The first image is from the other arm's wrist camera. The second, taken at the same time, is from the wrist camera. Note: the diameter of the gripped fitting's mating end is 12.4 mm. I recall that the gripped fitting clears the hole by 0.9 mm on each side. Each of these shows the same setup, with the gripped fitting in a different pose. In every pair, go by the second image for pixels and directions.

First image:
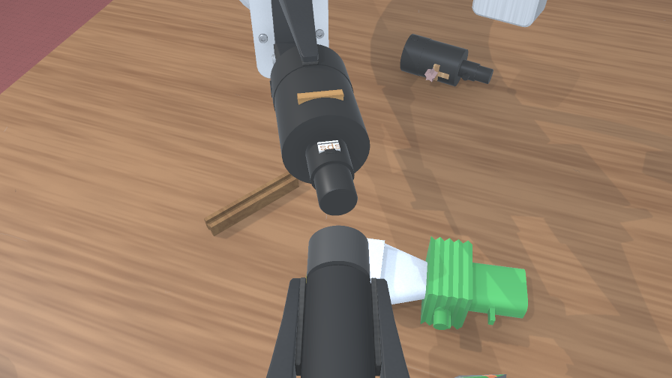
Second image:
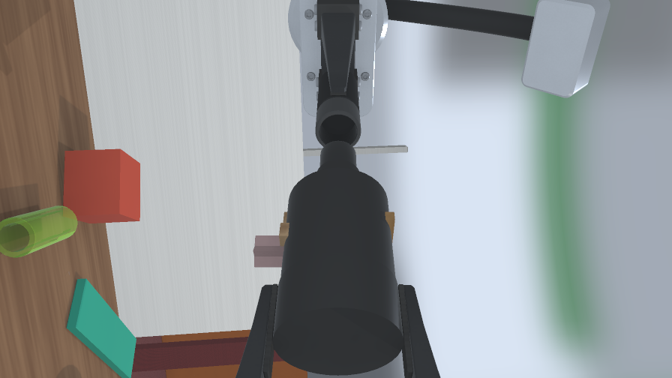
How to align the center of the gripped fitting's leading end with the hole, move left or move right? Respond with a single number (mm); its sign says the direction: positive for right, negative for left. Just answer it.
0.0
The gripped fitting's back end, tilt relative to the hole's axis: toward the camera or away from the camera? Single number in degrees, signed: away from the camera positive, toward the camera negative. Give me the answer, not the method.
10
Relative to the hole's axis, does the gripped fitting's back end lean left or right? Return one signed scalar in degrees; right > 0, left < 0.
0
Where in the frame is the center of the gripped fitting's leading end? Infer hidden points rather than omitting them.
(338, 154)
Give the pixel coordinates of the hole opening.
(338, 132)

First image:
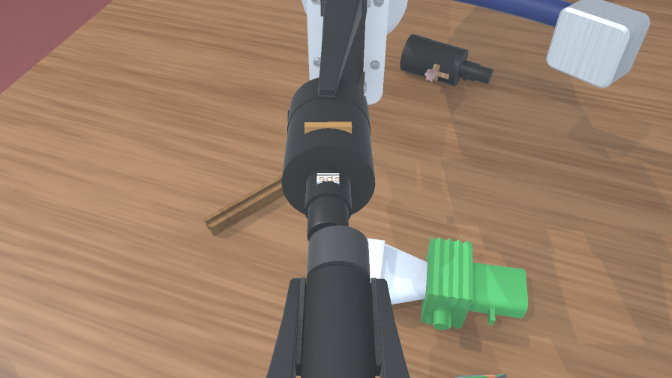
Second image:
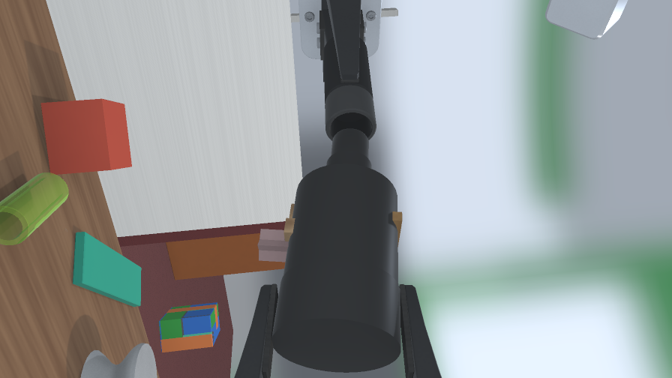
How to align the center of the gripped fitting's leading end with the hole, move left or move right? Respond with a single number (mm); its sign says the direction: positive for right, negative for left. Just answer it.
0.4
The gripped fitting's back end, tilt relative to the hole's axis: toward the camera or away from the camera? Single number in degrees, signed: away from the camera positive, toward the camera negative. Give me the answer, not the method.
0
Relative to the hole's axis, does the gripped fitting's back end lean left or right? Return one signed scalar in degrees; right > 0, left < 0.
-6
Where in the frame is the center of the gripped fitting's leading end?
(350, 141)
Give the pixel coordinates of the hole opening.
(351, 129)
